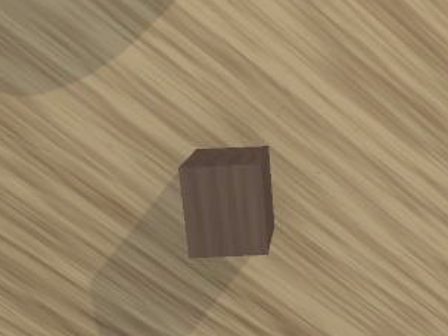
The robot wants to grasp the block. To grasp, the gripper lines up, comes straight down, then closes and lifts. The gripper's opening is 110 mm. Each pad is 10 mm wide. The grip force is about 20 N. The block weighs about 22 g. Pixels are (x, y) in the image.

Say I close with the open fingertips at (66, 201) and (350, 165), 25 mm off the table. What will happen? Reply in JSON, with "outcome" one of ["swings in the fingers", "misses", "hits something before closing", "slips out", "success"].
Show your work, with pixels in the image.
Way in: clear.
The fingers overlap it by 10 mm from their tips.
Width at the pads: 30 mm
Once gripped, the pads press on it head-on.
Weight: about 22 g
Center of mass: (230, 199), 10 mm horizontally from the middle of where it's gripped
The pads can hold that.
Answer: {"outcome": "success"}
